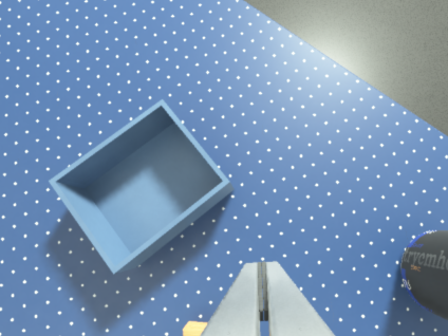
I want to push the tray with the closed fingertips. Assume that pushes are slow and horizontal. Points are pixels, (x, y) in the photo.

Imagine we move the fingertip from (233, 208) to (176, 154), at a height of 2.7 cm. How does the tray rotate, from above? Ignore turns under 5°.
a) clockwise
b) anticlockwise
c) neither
b
